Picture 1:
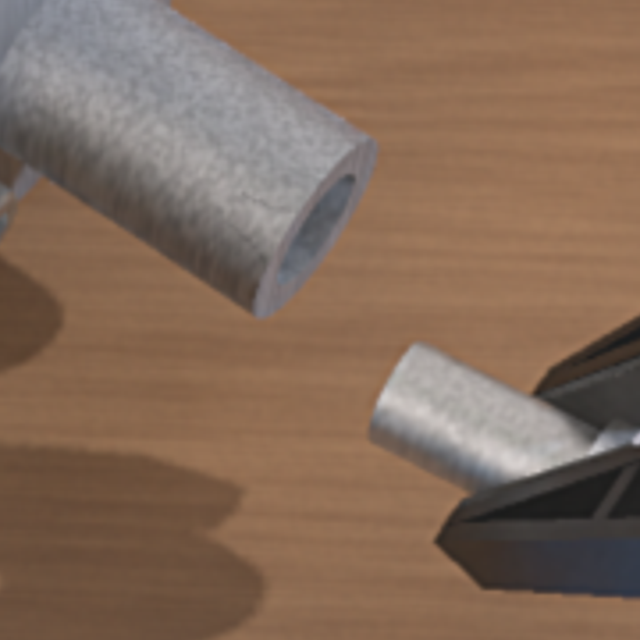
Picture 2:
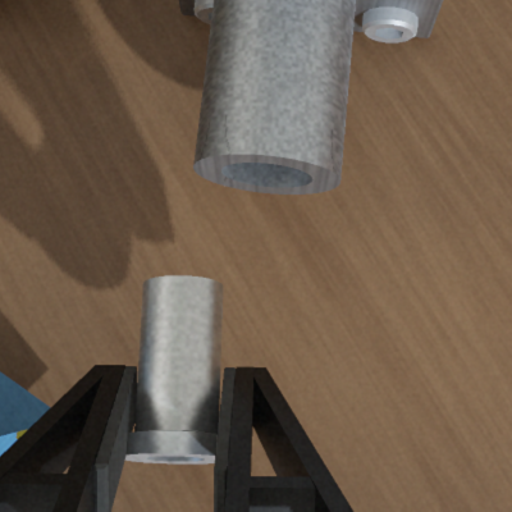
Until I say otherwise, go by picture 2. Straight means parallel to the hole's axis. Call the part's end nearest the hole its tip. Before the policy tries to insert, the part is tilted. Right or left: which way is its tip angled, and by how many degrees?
Left, 4 degrees
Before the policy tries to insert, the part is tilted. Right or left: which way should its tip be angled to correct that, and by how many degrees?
Right, 4 degrees
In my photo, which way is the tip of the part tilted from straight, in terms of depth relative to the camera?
Away from the camera
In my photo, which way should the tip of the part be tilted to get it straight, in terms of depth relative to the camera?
Toward the camera
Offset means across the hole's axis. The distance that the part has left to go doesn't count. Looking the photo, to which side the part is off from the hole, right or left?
Left
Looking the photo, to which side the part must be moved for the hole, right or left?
Right
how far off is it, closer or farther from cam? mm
farther, 0.8 mm
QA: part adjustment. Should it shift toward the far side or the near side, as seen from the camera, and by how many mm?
Near side, 0.8 mm
